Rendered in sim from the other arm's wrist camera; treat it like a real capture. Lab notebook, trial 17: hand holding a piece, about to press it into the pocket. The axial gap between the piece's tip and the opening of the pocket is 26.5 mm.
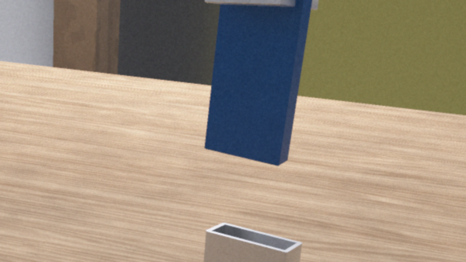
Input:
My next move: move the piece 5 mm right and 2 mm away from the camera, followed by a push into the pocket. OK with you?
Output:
Not yet. Swing the piece's top 2.1 degrees left and 3.0 degrees away from the camera, pivoting on its lower end. Turn it 5.5 degrees clockwise, as seen from its top. Then make that move, and slide it straight in.
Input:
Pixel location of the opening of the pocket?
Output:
[253, 236]
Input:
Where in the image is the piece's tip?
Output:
[245, 155]
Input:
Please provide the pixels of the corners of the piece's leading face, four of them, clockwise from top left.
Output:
[204, 149], [214, 144], [287, 161], [278, 166]
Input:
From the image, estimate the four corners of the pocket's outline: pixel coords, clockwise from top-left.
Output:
[211, 230], [225, 224], [297, 242], [284, 250]
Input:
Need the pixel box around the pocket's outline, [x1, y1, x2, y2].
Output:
[211, 224, 297, 250]
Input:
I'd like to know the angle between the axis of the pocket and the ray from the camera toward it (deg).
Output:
71.4 degrees
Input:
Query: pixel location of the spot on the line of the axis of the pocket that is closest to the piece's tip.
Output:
[261, 155]
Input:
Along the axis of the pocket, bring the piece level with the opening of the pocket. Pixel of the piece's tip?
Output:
[237, 236]
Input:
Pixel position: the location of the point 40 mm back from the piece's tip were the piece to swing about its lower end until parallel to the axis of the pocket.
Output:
[258, 20]
